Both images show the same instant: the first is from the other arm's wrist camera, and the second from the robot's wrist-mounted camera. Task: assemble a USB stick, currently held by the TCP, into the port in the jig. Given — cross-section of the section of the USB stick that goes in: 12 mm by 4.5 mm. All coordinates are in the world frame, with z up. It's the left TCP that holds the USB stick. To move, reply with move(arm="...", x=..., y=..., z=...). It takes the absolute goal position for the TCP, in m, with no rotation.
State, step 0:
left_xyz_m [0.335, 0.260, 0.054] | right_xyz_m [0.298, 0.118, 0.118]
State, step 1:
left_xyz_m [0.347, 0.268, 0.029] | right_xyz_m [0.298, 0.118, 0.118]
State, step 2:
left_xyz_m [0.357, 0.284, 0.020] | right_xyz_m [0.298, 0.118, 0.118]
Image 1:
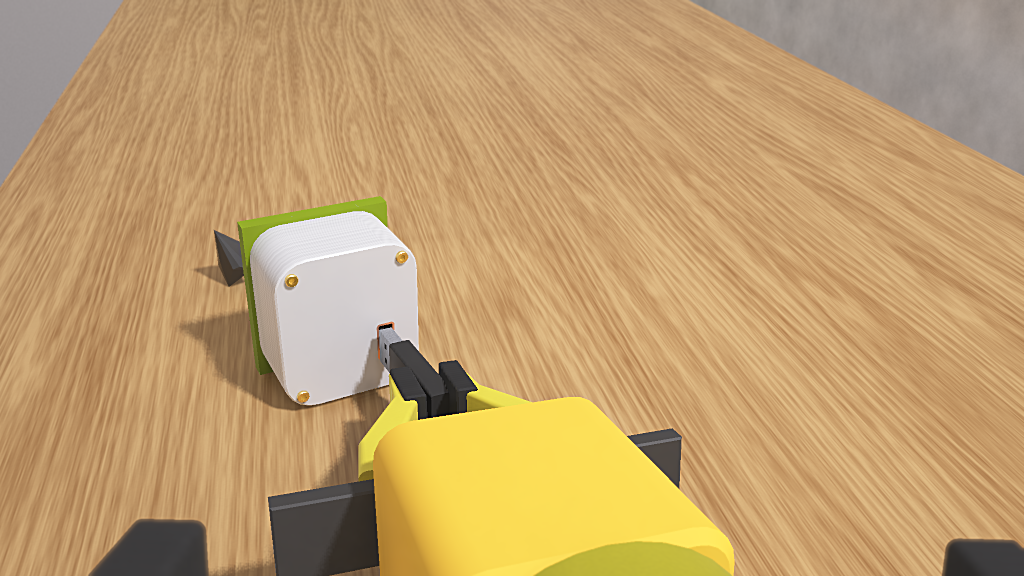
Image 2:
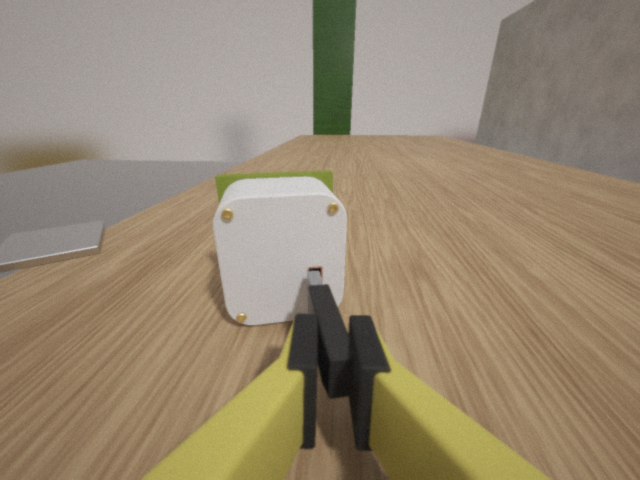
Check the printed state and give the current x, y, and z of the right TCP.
[0.298, 0.118, 0.118]
